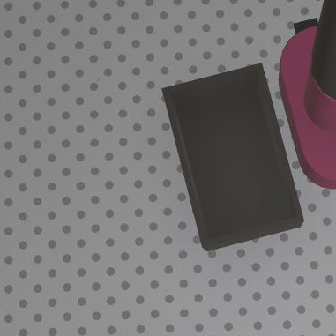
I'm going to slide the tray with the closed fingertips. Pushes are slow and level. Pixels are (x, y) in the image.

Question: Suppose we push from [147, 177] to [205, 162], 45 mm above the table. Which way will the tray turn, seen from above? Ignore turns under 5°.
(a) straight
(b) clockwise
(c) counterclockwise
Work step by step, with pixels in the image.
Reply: In the image, it goes mostly right.
The center of mass is at [233, 161]. Projected to the push's height, it's at [232, 156].
The push's line passes through the center of mass.
Pushing right, through the center of mass, slides it with almost no turn.
Answer: a
